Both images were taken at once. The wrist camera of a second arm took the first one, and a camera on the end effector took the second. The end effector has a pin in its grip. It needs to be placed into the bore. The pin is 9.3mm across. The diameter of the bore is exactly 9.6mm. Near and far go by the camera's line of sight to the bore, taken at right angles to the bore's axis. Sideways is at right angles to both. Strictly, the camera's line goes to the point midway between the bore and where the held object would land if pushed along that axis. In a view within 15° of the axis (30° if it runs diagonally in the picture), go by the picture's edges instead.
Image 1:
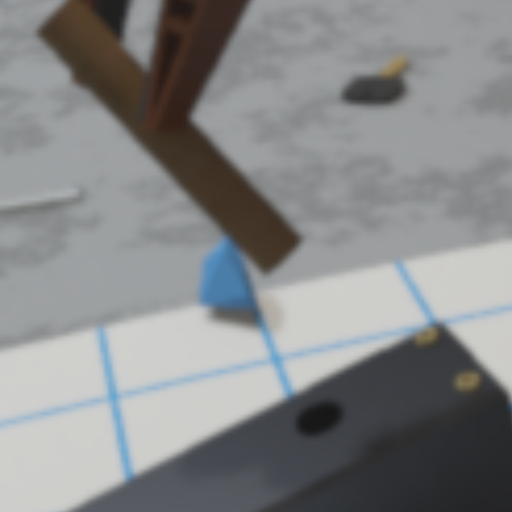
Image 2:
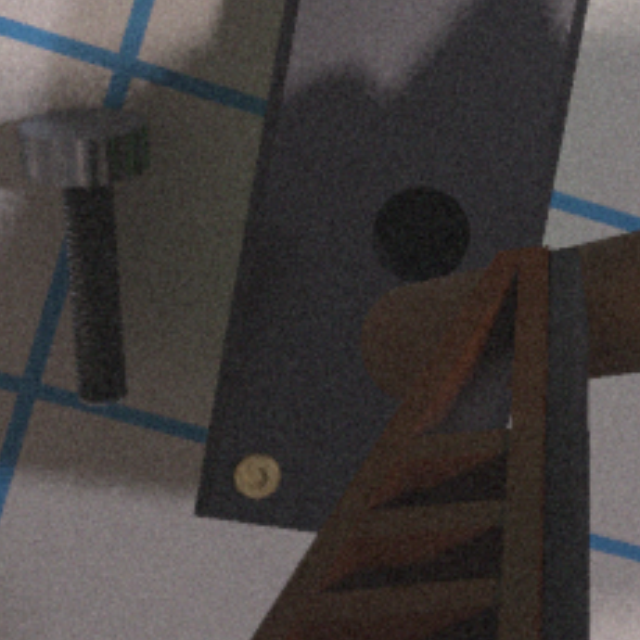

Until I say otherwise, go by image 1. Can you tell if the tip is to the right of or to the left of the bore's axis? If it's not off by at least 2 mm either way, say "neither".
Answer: Right

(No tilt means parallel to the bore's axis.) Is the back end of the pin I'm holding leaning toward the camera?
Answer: No.

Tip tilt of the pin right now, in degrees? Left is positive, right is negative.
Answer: -23°

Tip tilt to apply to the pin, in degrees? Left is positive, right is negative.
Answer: +23°
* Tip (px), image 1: [284, 257]
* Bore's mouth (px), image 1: [319, 418]
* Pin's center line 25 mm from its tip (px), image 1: [183, 150]
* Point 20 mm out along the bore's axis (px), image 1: [286, 333]
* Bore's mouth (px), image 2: [421, 235]
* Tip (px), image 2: [413, 343]
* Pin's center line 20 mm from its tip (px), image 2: [548, 318]
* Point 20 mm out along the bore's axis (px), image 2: [425, 266]
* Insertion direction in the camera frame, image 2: [-0.16, -0.10, 0.98]
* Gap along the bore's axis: 34.5 mm
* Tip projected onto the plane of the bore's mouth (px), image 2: [409, 275]
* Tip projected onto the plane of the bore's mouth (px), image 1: [340, 409]

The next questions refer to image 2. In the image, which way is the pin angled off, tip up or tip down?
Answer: Tip down

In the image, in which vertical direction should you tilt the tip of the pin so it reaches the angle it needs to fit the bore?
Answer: Up
